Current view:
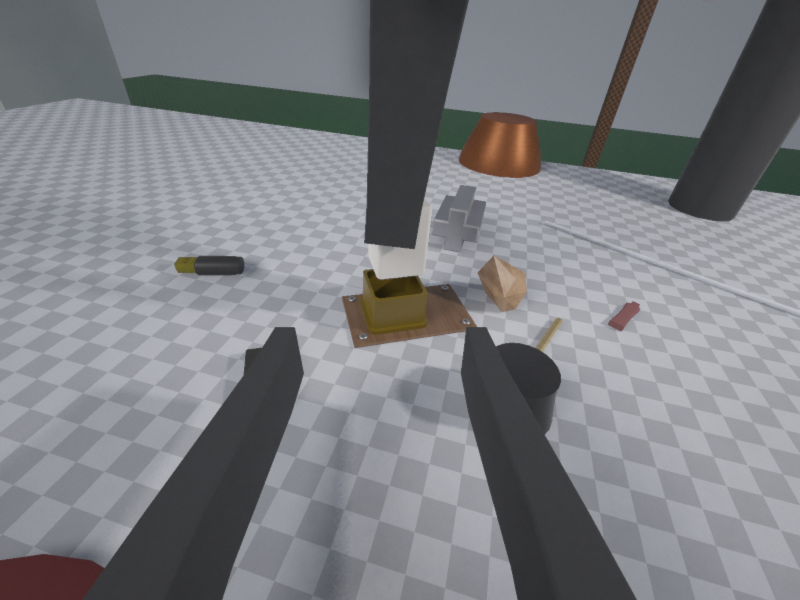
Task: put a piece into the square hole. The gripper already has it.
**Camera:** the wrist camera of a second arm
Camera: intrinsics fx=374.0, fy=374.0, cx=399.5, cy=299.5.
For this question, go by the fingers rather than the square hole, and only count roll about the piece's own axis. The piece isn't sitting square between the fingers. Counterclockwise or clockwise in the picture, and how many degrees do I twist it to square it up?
Clockwise, 17°
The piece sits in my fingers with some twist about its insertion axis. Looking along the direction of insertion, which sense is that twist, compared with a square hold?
Counterclockwise
